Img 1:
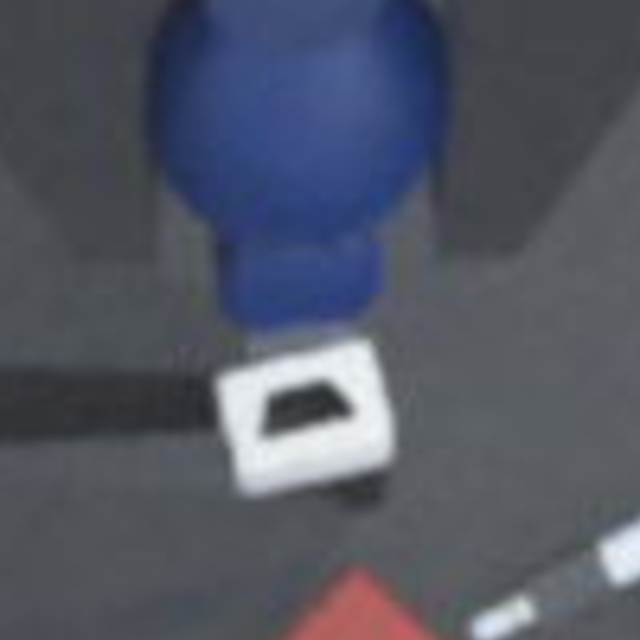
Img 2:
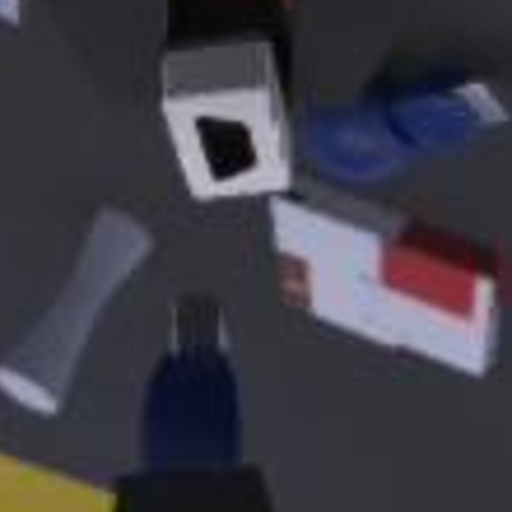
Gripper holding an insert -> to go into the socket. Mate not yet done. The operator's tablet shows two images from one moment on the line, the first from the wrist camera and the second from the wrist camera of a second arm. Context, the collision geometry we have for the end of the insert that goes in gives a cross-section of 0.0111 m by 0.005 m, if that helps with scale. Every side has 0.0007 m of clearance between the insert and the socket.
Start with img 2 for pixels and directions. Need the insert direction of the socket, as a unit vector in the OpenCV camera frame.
[0.04, -0.93, 0.36]

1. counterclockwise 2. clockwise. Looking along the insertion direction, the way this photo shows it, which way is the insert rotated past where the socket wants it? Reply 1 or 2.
2

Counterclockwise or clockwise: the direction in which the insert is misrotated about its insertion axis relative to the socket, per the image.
clockwise

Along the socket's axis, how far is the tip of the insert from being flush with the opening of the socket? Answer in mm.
24.5 mm

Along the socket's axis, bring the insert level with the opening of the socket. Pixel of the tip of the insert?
[209, 142]

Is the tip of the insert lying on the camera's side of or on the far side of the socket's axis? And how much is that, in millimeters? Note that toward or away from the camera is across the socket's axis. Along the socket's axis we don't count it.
Camera's side, 0.9 mm

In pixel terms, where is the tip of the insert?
[201, 315]

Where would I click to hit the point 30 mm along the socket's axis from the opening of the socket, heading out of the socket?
[220, 361]

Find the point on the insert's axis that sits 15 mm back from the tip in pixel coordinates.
[195, 431]

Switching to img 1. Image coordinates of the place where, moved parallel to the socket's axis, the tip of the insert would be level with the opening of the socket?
[297, 425]

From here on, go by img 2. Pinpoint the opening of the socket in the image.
[228, 147]

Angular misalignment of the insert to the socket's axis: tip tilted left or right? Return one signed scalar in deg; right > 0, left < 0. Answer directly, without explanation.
0

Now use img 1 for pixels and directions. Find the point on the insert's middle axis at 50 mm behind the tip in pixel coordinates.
[295, 63]

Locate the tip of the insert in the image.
[295, 333]

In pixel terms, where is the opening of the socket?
[304, 406]

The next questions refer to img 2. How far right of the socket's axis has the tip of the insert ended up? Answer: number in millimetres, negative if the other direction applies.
-2.4

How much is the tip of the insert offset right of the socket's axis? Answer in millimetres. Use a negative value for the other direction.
-2.4
